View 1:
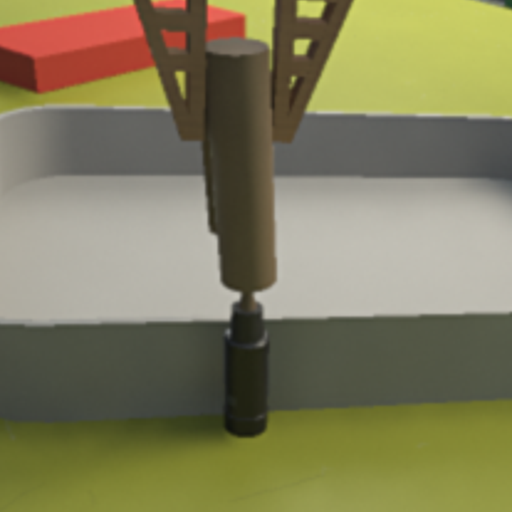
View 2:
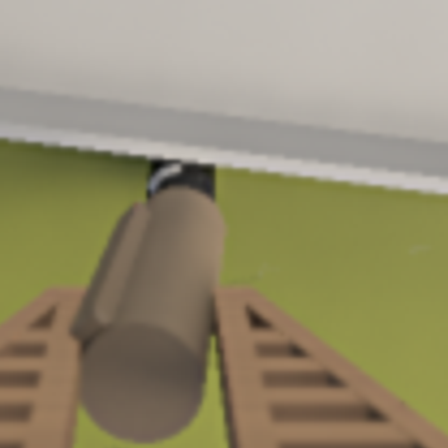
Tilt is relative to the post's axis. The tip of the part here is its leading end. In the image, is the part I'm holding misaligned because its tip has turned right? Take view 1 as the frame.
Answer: Yes
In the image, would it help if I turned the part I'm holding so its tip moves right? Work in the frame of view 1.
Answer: No
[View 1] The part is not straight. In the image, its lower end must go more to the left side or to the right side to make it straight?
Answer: left
